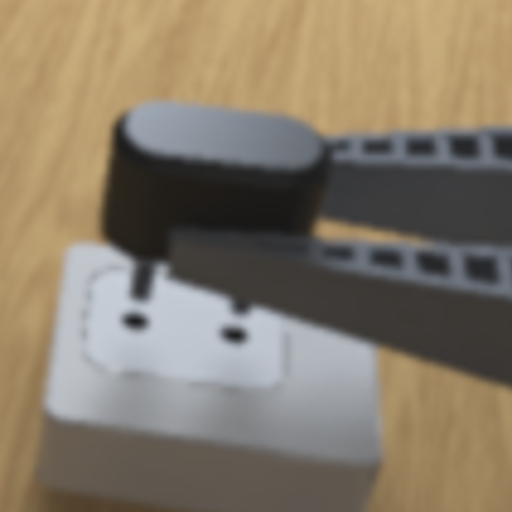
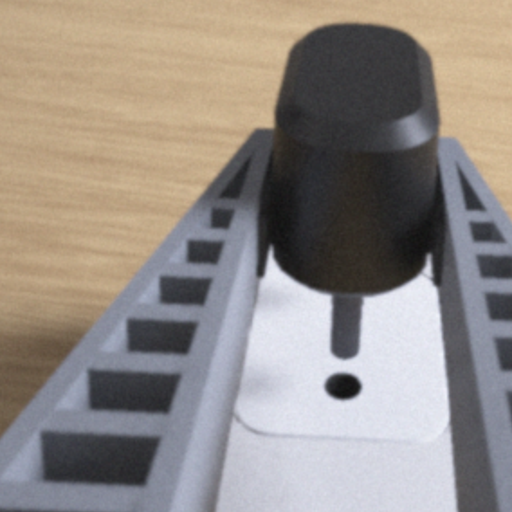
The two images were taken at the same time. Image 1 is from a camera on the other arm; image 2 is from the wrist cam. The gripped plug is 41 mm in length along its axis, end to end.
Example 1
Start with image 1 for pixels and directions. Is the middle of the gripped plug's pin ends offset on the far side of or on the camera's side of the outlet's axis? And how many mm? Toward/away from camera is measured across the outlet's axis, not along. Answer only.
0 mm

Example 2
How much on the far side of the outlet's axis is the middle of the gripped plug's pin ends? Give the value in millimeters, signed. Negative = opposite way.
0
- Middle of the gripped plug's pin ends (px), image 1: [189, 304]
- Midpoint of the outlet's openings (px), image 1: [184, 327]
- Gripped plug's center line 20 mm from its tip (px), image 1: [205, 223]
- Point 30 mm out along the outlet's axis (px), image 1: [208, 207]
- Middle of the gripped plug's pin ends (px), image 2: [346, 308]
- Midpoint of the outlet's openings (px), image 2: [345, 340]
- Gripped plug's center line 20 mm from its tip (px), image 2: [352, 195]
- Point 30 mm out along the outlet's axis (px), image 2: [354, 172]
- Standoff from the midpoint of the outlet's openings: 6 mm
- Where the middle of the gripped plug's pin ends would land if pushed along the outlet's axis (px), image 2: [345, 340]
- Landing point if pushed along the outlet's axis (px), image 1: [184, 327]

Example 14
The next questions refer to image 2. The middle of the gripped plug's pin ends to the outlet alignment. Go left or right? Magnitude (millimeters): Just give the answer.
0 mm
